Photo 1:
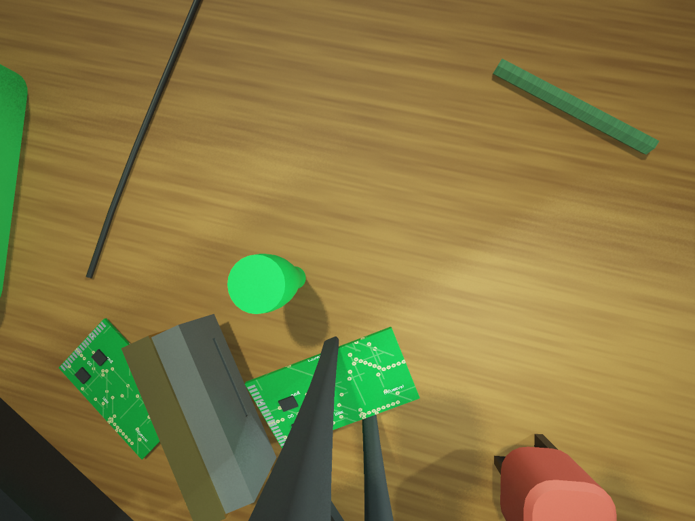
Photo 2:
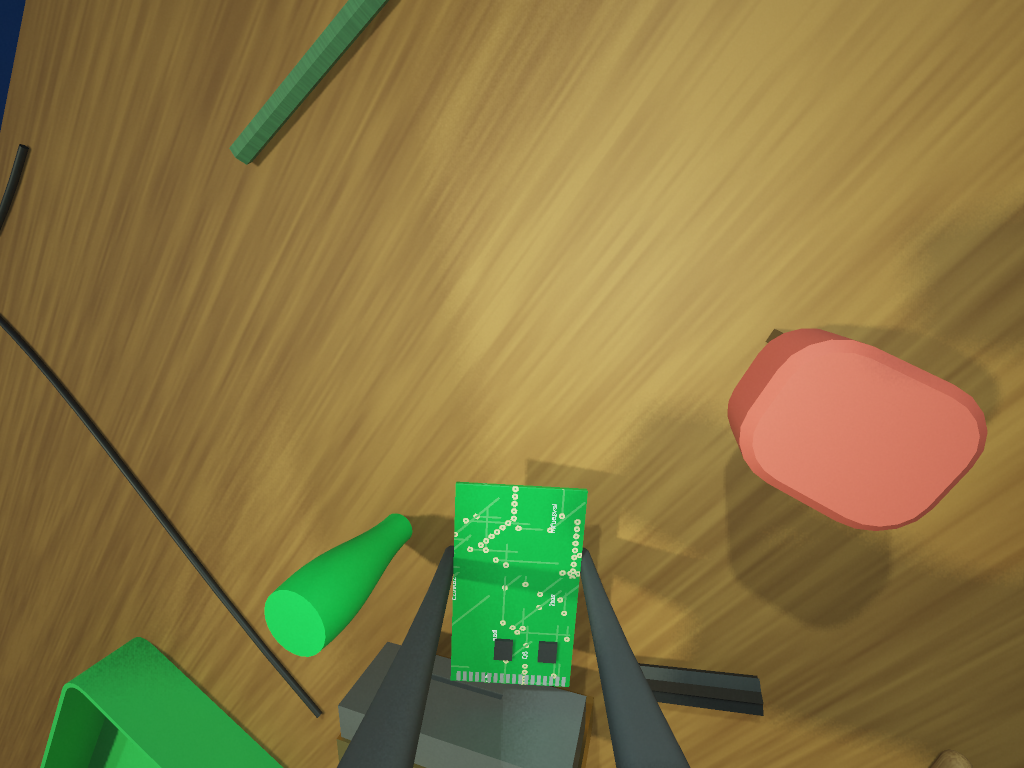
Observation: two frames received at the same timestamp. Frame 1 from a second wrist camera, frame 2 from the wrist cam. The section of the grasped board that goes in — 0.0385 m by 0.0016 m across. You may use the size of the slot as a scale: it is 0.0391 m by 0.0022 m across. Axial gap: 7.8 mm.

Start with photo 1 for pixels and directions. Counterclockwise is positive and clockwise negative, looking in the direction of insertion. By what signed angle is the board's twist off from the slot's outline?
+17°
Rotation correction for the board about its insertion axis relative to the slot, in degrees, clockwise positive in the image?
+17
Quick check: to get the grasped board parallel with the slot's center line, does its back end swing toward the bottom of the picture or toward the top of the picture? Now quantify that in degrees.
Up, 3 deg
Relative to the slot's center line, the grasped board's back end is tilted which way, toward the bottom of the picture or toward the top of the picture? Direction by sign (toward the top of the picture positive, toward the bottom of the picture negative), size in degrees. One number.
-3
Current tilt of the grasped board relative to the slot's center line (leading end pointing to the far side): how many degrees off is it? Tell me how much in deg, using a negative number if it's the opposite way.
-1
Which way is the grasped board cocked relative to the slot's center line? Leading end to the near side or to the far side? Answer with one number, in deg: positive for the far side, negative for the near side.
-1
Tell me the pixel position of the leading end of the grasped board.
(264, 416)
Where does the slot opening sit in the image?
(230, 376)
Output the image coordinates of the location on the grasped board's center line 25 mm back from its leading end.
(314, 397)
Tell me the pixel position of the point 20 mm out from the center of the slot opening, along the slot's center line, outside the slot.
(268, 359)
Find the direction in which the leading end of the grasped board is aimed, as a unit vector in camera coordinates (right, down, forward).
[-0.93, 0.37, 0.06]
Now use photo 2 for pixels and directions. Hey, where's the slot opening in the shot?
(449, 681)
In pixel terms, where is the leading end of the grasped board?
(509, 682)
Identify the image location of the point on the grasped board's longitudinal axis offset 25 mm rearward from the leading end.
(513, 616)
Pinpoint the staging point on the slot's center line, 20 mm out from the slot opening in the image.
(447, 632)
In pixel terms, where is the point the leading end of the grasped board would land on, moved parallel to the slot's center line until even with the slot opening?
(509, 701)
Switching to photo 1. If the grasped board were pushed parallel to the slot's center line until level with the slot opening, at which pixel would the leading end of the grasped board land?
(249, 422)
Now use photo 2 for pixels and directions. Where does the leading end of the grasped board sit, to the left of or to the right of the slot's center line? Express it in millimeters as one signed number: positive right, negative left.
20.3
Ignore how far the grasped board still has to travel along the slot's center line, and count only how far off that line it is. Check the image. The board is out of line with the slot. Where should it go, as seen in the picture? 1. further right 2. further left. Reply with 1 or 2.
2
